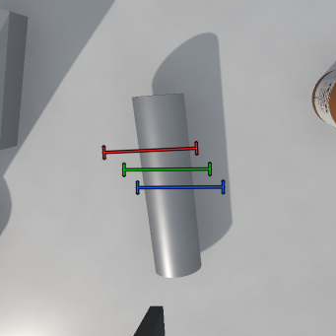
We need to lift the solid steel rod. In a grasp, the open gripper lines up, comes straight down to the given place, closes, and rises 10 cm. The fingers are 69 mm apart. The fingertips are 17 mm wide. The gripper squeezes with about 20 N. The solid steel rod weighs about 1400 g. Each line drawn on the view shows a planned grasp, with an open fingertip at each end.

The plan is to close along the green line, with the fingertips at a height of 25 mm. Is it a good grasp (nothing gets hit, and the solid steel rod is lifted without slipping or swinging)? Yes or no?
No
